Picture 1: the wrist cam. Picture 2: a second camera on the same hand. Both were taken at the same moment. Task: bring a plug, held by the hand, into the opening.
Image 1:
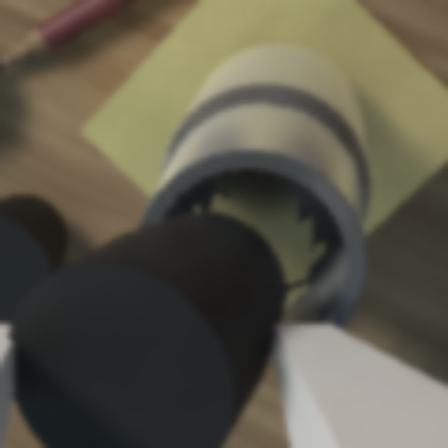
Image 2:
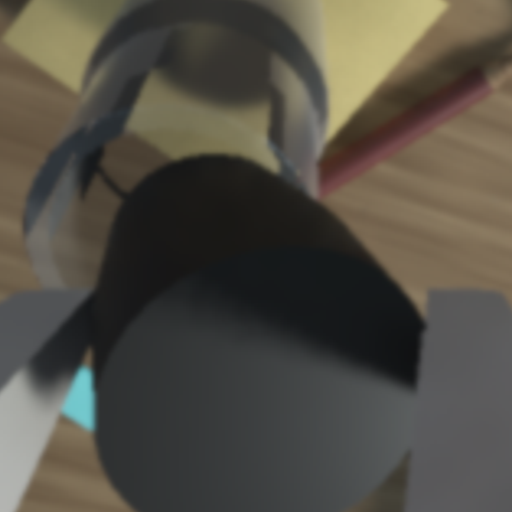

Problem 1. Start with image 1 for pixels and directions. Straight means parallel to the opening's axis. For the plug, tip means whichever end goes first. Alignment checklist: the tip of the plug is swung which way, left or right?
right
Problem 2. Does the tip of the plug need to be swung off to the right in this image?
No.
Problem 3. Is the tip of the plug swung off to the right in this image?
Yes.
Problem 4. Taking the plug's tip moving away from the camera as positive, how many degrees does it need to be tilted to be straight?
4.8°
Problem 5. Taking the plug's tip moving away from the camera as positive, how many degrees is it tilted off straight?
-4.8°
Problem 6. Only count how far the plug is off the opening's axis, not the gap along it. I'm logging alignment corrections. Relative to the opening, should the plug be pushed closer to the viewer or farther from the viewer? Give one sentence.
It should be pushed closer to the viewer.
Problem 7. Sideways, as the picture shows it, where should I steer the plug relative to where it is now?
Further right
